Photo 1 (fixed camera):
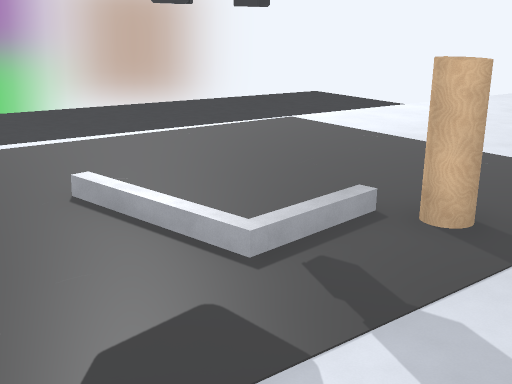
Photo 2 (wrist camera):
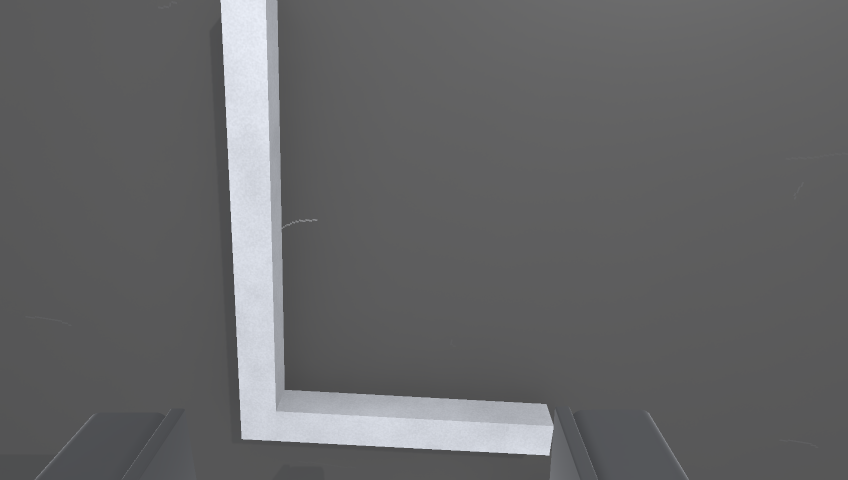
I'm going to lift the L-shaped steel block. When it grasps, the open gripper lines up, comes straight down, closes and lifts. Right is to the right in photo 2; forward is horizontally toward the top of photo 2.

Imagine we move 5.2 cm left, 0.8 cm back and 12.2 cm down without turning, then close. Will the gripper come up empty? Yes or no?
No

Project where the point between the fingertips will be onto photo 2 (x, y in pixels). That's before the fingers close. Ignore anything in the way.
(264, 255)

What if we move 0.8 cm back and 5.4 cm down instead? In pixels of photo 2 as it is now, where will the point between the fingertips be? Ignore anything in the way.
(390, 344)

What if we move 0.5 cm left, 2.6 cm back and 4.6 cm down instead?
(371, 418)

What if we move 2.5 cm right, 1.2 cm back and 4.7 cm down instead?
(487, 371)

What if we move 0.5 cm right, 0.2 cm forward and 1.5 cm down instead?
(402, 397)

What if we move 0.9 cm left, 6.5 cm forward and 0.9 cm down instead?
(307, 65)

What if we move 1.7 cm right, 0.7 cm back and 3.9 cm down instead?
(456, 371)
